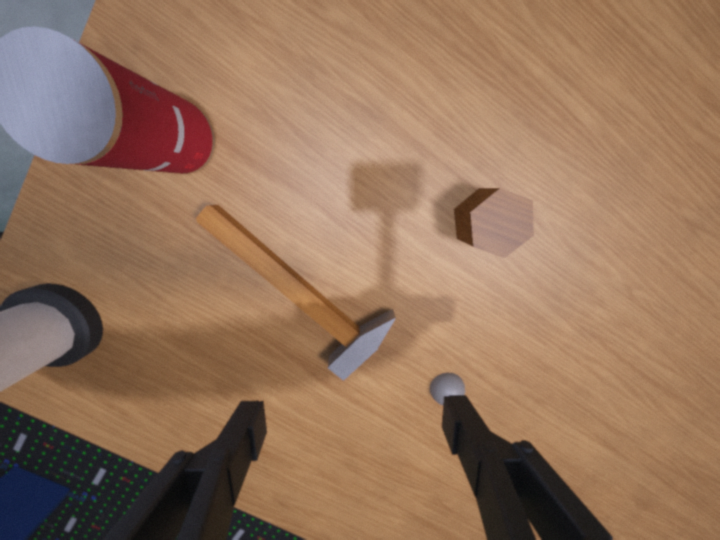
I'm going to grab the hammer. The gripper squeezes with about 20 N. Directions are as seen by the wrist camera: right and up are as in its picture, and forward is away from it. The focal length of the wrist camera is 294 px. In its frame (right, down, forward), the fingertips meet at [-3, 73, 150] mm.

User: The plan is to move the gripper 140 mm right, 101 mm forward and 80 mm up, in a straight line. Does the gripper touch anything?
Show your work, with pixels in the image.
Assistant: Path of the gripper's tip: [354, 413] to [520, 261]
Height above the table: 179 mm to 64 mm
Nothing is in the way.
Answer: No
